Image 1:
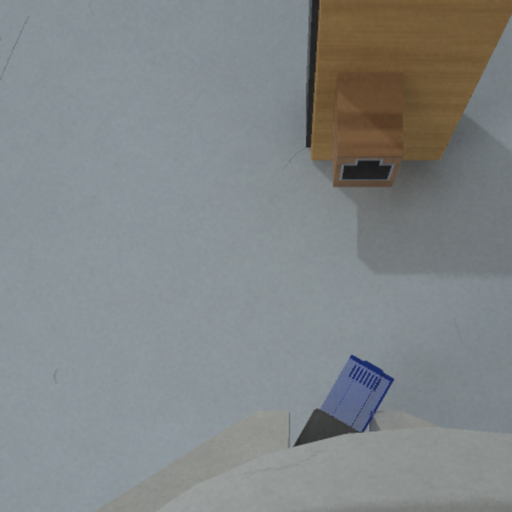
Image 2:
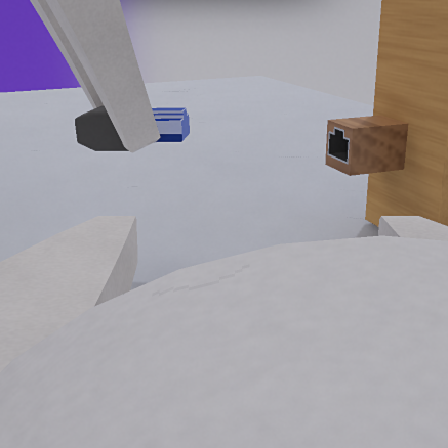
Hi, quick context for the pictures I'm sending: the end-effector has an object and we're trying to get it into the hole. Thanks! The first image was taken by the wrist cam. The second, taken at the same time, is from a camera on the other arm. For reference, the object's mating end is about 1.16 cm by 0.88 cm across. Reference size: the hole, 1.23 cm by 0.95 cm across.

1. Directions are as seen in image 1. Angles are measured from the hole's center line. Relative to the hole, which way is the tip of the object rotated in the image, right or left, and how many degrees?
Right, 30 degrees
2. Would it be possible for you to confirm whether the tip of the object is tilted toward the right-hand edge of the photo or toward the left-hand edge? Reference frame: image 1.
It is tilted toward the right-hand edge.
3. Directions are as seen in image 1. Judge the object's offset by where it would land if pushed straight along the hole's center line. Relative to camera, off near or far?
Near
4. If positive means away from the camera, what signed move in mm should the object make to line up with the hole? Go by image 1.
+11.0 mm
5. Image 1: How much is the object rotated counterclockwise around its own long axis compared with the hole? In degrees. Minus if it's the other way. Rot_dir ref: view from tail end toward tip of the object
0
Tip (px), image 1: [371, 368]
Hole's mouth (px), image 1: [366, 172]
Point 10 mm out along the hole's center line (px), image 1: [366, 209]
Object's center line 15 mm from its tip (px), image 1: [340, 422]
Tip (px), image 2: [185, 127]
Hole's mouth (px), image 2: [338, 147]
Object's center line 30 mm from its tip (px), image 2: [91, 128]
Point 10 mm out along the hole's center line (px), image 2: [311, 149]
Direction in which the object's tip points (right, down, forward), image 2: [0.99, 0.02, -0.17]
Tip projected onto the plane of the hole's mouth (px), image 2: [339, 114]
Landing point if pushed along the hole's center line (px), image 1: [370, 148]
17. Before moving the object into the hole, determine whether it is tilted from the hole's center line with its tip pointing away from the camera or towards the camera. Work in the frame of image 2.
Towards
